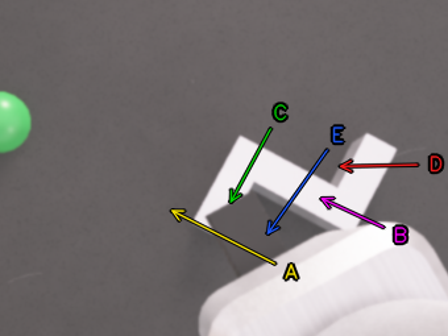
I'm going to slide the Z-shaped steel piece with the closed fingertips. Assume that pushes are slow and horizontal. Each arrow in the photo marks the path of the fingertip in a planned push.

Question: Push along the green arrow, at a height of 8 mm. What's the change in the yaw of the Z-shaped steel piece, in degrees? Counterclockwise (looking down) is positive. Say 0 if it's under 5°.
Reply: 40
